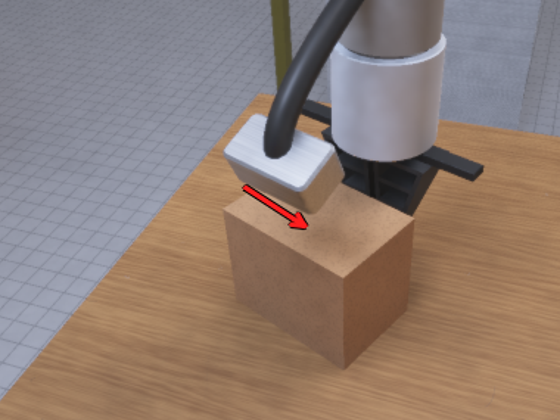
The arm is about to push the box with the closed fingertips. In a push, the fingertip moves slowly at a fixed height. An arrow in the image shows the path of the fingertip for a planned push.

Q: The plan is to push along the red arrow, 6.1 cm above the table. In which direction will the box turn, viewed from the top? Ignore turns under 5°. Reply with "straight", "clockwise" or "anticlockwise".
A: straight
